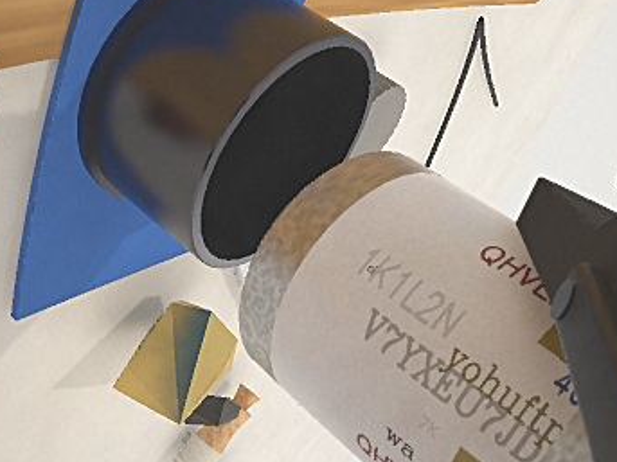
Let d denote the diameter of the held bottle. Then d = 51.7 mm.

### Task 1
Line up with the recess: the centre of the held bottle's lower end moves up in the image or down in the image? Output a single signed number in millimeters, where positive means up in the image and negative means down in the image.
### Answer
+12.5
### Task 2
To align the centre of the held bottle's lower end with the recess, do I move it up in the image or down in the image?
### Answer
Up
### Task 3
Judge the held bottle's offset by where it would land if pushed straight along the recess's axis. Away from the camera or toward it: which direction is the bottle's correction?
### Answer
Away from the camera.
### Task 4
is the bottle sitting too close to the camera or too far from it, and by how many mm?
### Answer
too close to the camera, 8.7 mm
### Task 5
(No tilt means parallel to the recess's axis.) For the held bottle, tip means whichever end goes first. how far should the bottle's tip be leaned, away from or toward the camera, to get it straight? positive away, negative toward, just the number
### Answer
-16°
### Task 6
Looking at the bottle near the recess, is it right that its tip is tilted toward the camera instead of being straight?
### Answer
No
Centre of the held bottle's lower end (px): [336, 262]
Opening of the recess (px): [291, 157]
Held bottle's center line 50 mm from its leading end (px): [532, 410]
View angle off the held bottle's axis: 57°
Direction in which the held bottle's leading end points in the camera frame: [-0.73, -0.50, 0.46]
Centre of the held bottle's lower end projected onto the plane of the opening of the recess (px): [244, 193]
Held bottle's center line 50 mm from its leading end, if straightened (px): [540, 410]
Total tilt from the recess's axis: 16°
